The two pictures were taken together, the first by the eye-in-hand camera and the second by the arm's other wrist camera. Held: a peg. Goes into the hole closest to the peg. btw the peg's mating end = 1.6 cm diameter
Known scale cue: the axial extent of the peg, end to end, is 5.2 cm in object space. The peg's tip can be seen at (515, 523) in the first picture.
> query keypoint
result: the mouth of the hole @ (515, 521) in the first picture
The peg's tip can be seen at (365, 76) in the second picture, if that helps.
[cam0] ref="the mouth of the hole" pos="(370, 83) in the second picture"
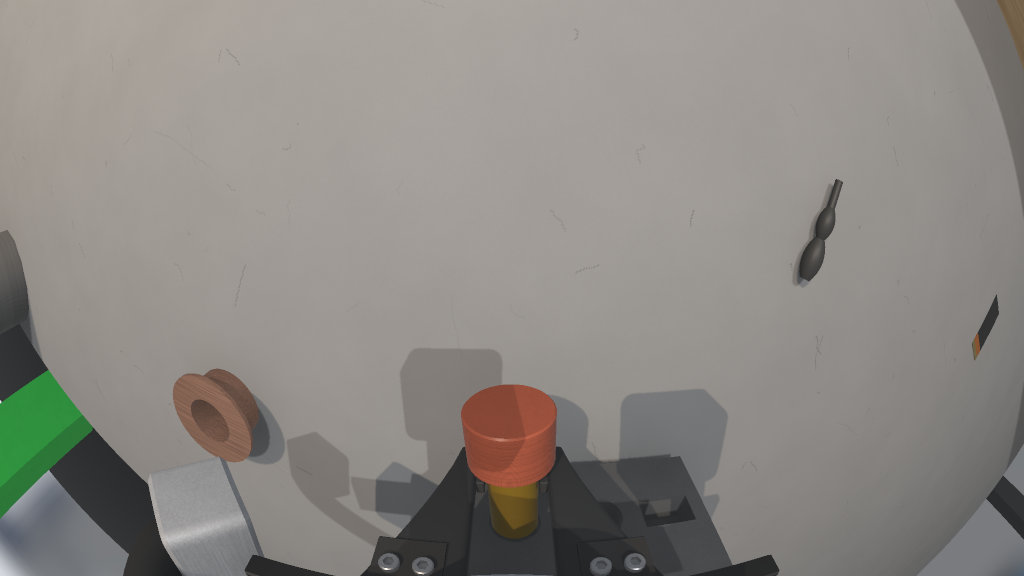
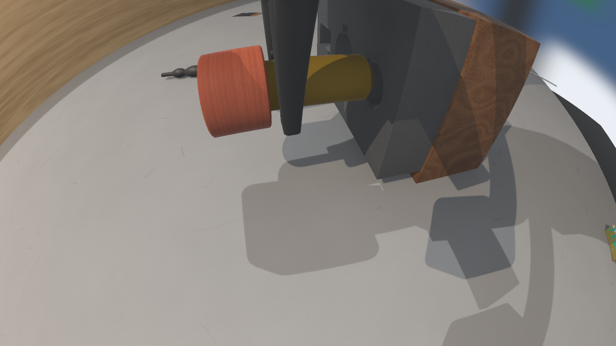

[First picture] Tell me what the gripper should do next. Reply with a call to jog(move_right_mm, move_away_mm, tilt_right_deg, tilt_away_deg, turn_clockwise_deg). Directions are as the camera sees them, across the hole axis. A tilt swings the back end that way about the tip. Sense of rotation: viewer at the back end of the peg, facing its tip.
jog(0.0, 2.9, 2, 1, 0)
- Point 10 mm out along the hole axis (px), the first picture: (515, 504)
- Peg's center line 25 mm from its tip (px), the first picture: (512, 476)
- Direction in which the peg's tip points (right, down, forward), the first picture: [0.04, 0.94, 0.33]
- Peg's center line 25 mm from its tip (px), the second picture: (292, 82)
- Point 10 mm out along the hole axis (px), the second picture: (343, 85)
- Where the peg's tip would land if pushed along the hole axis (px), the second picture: (371, 76)
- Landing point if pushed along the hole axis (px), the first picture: (514, 528)

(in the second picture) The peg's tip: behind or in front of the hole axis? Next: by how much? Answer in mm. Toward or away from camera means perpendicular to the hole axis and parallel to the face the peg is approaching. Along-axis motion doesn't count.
In front, 1.4 mm

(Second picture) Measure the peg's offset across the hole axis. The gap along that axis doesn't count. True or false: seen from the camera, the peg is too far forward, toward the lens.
True
